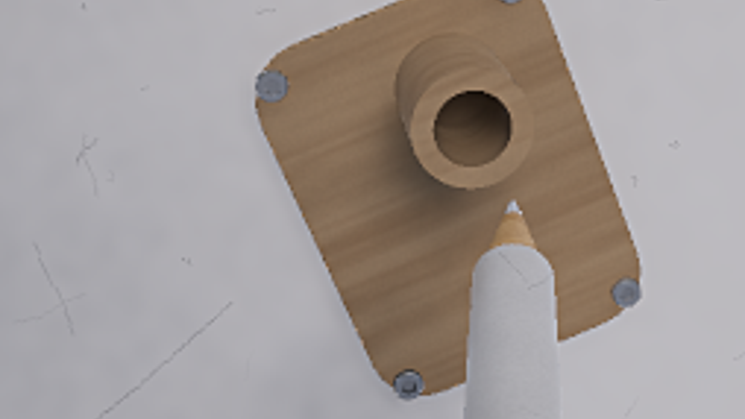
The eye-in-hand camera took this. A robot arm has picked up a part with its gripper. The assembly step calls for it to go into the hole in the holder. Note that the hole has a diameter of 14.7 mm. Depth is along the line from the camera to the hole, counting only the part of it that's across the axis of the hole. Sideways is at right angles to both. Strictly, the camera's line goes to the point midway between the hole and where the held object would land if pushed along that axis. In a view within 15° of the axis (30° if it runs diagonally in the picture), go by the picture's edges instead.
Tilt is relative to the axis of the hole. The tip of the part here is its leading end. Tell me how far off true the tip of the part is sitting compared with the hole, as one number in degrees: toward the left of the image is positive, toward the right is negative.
-10.8°

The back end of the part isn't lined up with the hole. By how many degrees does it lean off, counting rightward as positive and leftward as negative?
-10.8°

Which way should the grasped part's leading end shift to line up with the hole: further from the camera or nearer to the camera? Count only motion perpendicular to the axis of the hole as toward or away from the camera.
nearer

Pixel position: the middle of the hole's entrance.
[472, 129]

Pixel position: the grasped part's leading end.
[512, 204]

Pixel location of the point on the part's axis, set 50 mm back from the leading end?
[513, 342]

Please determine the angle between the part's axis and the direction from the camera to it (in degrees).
23.4 deg

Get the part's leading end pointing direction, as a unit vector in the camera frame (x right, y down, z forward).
[0.01, -0.37, 0.93]

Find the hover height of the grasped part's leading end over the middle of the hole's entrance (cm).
1.34 cm

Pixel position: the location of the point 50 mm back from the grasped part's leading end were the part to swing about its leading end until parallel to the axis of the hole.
[574, 318]

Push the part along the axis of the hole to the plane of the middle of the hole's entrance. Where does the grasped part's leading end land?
[500, 180]
